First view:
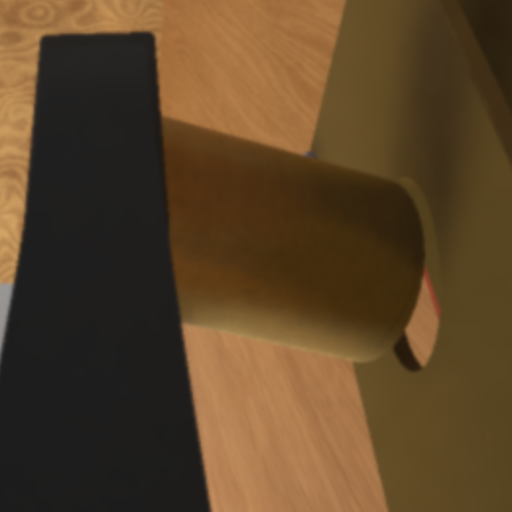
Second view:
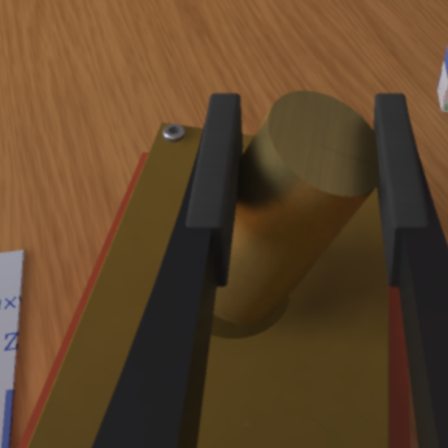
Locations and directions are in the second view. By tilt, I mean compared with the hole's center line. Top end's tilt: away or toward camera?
toward
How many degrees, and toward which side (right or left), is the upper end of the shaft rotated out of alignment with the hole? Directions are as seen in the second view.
19° to the right
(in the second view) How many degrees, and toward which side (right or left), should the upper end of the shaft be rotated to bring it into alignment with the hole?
19° to the left
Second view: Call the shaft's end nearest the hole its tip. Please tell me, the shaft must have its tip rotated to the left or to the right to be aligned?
To the right.
